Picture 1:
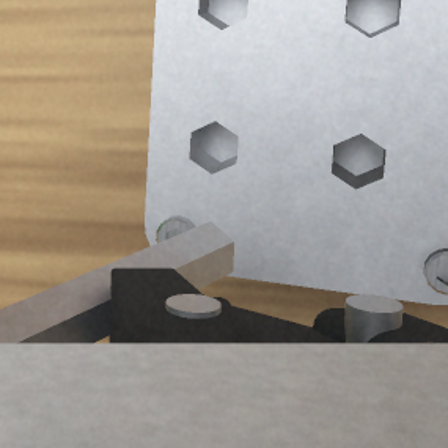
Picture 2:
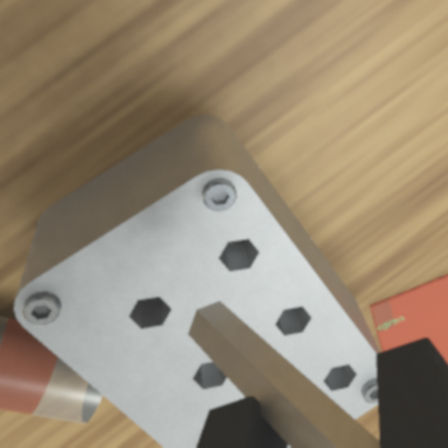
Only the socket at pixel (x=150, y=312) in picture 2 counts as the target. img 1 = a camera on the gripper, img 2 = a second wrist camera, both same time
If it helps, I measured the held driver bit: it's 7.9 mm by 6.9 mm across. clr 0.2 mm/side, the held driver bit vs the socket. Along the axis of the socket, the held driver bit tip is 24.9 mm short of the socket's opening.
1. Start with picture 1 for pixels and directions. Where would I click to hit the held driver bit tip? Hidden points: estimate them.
(211, 250)
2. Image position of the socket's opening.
(358, 161)
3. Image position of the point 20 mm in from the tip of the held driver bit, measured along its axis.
(117, 293)
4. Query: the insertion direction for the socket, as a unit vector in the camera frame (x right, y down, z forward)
[0.33, -0.16, 0.93]
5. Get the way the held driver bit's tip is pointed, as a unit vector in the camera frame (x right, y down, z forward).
[0.66, -0.14, 0.73]
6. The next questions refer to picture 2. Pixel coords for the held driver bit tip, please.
(210, 323)
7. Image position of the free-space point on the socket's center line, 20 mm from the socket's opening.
(151, 387)
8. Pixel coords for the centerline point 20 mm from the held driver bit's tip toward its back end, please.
(268, 380)
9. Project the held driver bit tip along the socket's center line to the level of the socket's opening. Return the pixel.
(198, 239)
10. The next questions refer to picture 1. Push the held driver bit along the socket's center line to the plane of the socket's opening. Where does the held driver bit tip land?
(237, 203)
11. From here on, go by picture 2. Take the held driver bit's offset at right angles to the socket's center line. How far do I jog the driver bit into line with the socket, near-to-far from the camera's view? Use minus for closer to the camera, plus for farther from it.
+15.9 mm
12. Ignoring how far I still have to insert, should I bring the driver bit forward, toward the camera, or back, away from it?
I should bring it back.
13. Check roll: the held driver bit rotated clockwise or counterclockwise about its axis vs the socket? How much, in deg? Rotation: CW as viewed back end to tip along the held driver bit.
2° counterclockwise
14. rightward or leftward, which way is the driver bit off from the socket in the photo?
rightward
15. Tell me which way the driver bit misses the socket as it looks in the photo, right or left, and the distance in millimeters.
Right, 10.1 millimeters
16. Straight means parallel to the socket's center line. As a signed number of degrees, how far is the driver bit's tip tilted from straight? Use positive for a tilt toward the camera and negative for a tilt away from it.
-14°
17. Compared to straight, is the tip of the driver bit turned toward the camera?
No
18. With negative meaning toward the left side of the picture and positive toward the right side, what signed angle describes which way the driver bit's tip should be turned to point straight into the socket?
+18°
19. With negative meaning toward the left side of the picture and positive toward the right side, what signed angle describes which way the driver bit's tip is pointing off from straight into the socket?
-18°
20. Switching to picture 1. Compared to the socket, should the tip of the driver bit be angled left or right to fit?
Left.
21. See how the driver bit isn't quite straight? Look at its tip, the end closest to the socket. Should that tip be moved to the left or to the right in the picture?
Left
